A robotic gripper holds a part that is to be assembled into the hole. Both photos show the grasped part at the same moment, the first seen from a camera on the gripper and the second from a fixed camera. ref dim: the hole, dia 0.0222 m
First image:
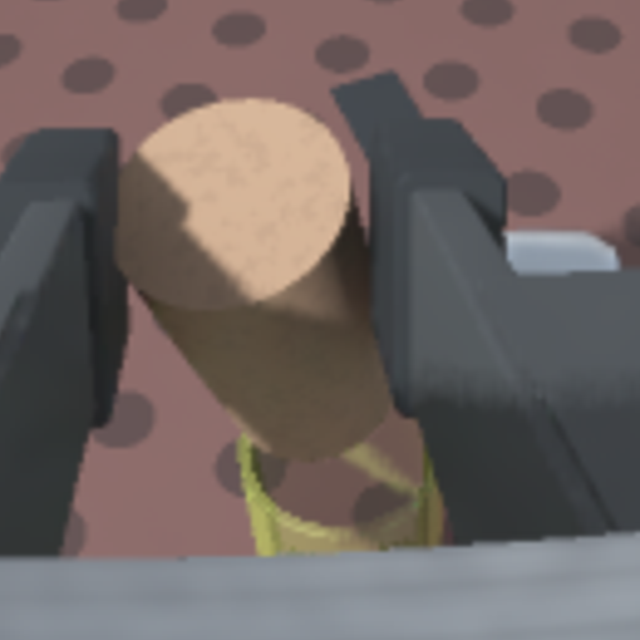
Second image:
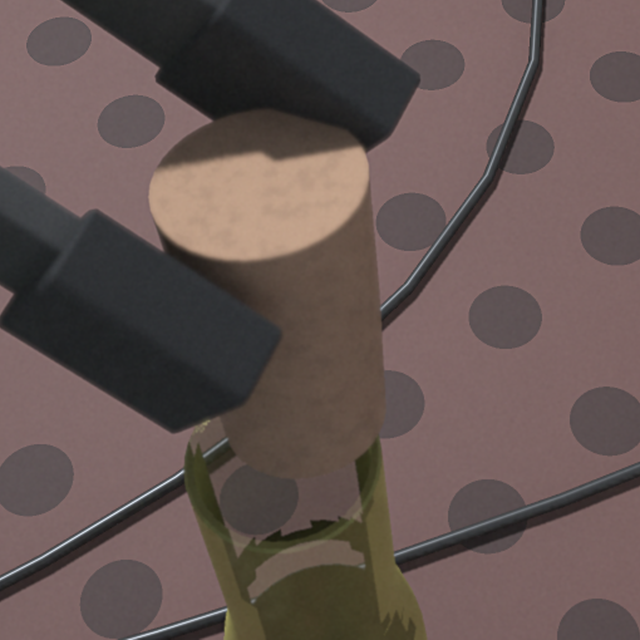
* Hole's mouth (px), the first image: [341, 445]
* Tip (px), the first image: [313, 383]
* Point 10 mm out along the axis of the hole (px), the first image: [338, 400]
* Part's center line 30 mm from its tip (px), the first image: [248, 248]
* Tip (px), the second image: [305, 412]
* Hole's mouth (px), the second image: [282, 458]
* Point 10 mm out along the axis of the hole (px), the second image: [274, 421]
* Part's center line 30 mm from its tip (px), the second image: [270, 237]
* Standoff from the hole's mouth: 10 mm
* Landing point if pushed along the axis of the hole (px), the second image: [312, 448]
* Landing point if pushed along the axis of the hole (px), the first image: [317, 427]
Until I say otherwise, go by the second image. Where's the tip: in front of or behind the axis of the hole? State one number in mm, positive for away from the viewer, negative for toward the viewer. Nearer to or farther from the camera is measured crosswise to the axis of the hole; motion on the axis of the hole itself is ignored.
0
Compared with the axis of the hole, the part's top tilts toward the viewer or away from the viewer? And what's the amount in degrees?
Away, 11°
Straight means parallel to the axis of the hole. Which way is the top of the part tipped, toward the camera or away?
away
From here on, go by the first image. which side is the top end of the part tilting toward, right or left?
left
